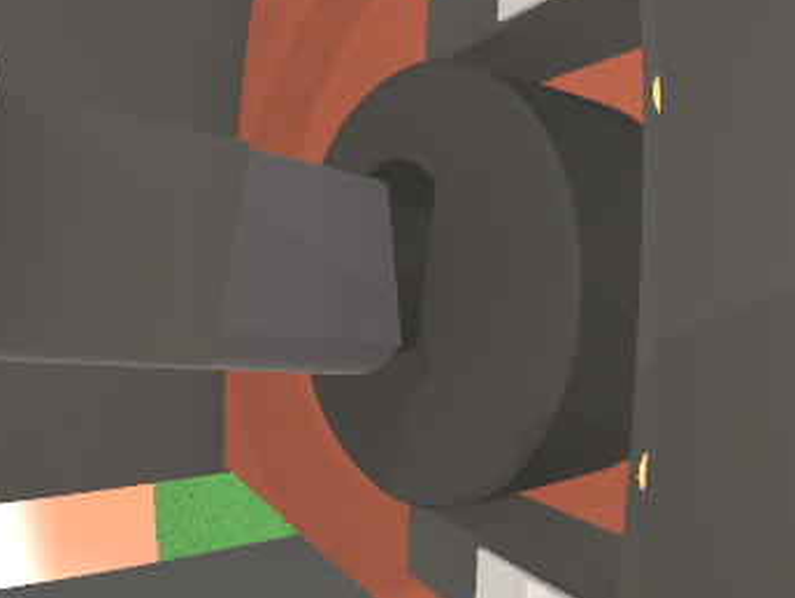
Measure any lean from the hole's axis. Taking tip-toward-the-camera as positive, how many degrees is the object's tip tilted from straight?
-5 degrees

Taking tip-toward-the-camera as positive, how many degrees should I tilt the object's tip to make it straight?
5 degrees

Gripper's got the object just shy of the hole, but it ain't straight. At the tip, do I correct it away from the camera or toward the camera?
Toward

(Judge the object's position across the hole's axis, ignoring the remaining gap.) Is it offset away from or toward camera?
Toward

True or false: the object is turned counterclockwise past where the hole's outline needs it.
True

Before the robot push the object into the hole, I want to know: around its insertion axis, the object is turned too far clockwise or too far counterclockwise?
Too far counterclockwise

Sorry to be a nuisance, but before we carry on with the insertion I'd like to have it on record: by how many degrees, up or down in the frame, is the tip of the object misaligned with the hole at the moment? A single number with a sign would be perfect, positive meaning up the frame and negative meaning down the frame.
-6°

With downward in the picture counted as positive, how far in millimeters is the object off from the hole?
+3 mm
